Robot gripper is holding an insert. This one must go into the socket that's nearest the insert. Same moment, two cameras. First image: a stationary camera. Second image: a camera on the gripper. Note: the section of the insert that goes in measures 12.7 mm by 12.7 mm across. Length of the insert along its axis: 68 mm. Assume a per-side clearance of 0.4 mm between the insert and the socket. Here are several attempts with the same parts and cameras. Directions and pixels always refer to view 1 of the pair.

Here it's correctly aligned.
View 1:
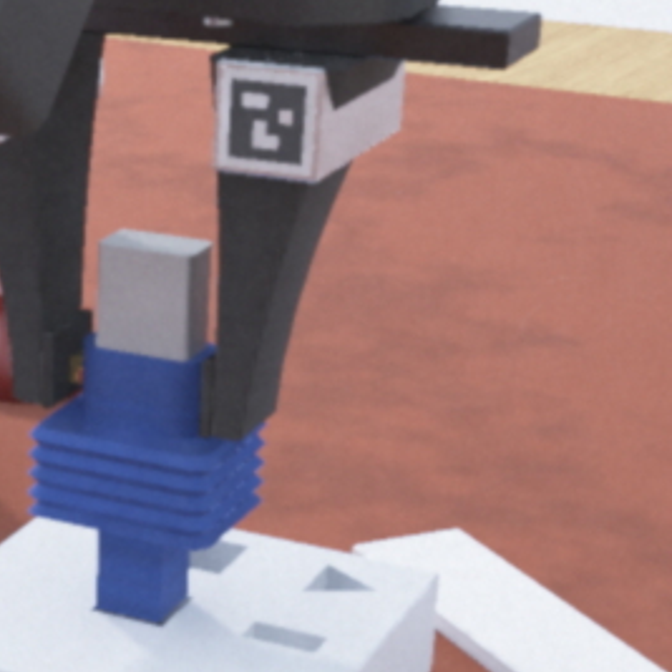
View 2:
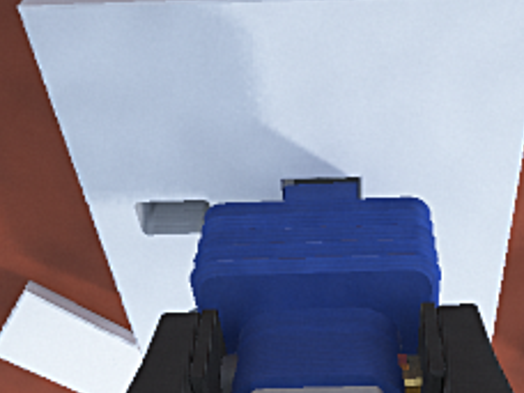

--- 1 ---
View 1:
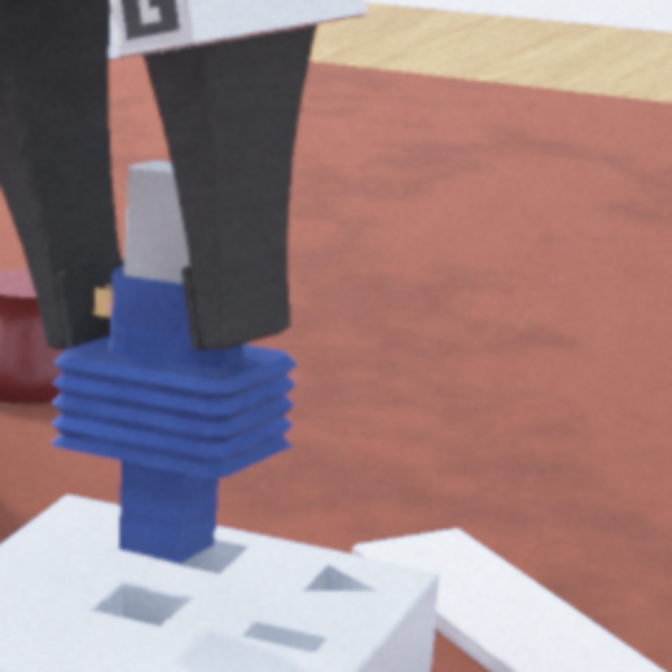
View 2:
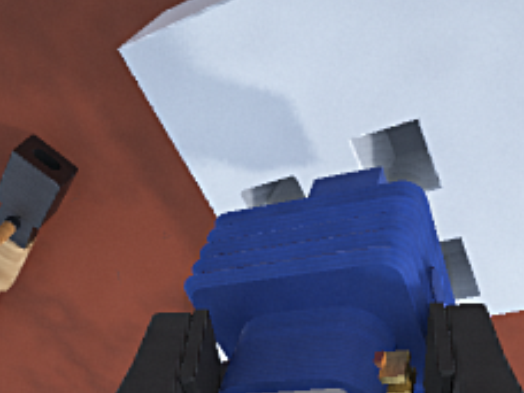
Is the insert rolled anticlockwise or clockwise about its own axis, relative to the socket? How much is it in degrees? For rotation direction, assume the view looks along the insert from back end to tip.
6° clockwise
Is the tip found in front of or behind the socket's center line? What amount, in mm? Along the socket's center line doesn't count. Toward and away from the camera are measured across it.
2 mm in front
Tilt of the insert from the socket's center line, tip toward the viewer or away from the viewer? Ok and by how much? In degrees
6° toward
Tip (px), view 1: [166, 548]
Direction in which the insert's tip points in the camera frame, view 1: [-0.01, 0.95, 0.32]

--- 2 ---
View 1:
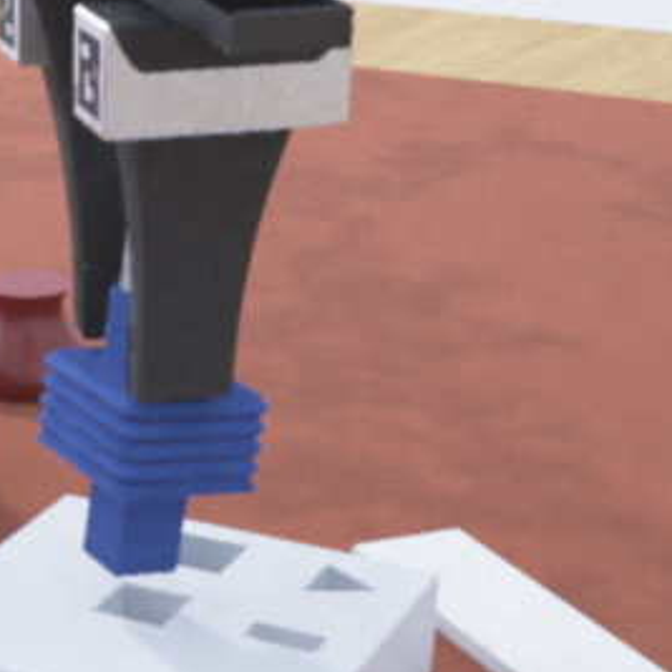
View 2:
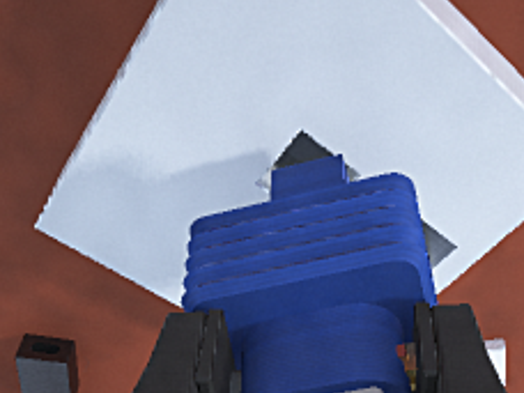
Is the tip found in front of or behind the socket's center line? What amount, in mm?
1 mm behind
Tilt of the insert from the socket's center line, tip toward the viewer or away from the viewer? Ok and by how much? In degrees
3° toward
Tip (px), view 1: [128, 562]
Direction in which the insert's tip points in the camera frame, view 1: [-0.09, 0.93, 0.36]

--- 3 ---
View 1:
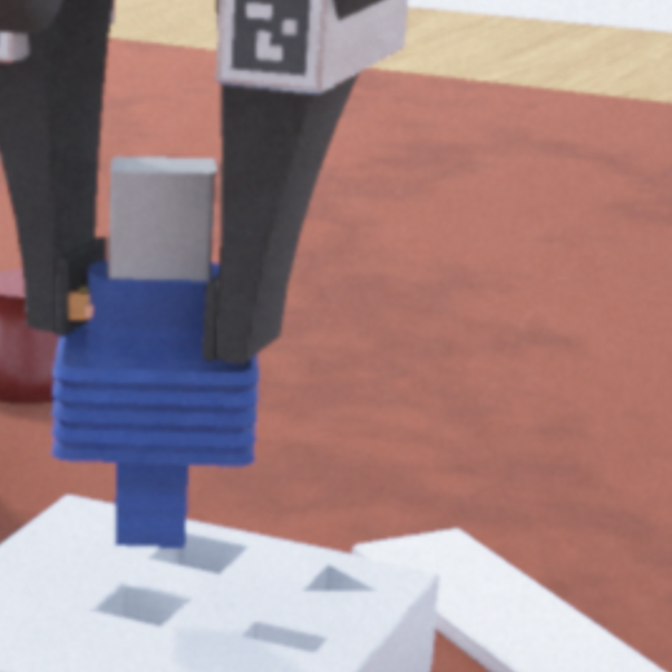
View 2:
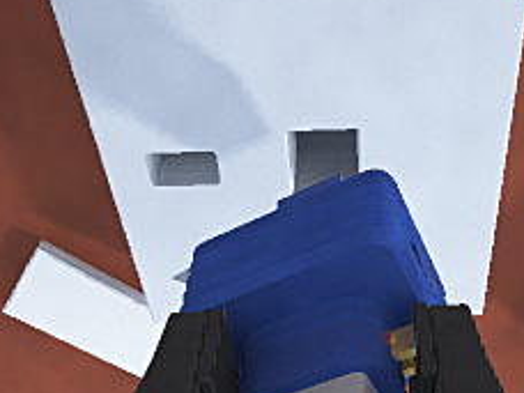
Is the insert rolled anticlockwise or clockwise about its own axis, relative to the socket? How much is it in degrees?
23° anticlockwise
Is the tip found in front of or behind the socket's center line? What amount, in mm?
3 mm behind
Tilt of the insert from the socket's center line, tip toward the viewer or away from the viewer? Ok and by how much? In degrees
0°
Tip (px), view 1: [150, 534]
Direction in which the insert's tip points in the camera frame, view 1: [0.02, 0.91, 0.41]
